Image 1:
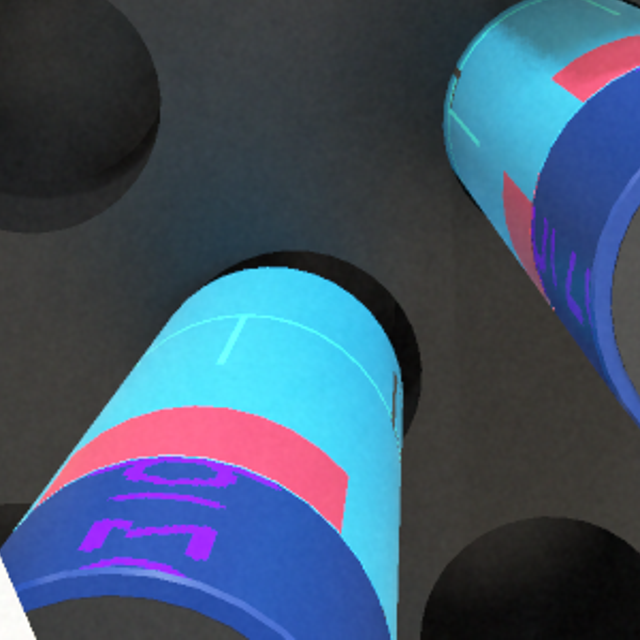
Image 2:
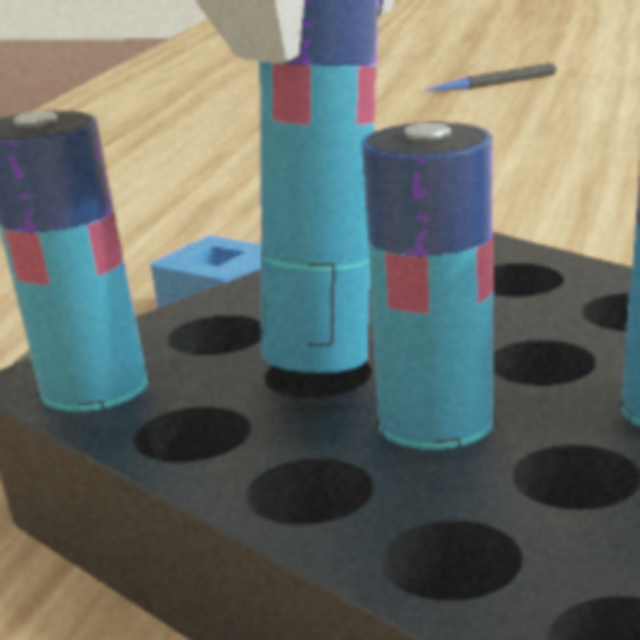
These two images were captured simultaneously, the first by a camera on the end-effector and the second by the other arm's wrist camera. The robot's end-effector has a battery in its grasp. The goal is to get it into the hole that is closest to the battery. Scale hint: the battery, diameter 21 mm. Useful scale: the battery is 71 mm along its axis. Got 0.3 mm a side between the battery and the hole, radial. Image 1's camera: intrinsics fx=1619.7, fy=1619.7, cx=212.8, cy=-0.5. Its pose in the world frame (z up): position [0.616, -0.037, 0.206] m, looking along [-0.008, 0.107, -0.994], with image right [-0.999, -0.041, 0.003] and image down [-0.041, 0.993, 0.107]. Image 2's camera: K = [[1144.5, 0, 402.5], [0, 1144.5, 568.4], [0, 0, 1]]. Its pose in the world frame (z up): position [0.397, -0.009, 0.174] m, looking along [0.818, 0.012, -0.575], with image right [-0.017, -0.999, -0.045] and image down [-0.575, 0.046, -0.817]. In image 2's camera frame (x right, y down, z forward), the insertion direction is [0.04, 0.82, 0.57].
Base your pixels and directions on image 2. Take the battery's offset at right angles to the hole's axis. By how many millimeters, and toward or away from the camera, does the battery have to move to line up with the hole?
1.7 mm toward the camera.
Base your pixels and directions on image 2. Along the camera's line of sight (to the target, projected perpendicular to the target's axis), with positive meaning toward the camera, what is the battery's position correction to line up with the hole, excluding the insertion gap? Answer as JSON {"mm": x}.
{"mm": 1.7}
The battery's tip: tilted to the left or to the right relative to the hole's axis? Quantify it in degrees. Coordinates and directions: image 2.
left, 6 deg
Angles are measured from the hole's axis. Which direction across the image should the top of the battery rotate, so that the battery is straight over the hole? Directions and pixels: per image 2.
Left
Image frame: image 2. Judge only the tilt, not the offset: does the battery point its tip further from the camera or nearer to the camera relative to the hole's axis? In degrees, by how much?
nearer, 7 deg
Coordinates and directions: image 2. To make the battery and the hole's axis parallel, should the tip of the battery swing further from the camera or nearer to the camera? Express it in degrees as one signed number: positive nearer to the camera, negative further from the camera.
-7
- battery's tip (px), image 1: (274, 393)
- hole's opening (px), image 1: (292, 376)
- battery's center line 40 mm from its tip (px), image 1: (215, 566)
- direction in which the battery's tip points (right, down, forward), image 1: [0.12, -0.01, 0.99]
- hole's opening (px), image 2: (317, 374)
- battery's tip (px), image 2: (314, 357)
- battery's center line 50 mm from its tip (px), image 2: (317, 87)
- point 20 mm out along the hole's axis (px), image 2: (308, 277)
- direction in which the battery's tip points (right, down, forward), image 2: [-0.05, 0.89, 0.46]
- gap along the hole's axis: 3.0 mm
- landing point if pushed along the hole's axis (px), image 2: (315, 370)
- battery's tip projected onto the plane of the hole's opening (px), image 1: (273, 381)
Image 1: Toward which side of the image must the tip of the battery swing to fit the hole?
Left
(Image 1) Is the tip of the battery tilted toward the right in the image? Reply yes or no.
yes
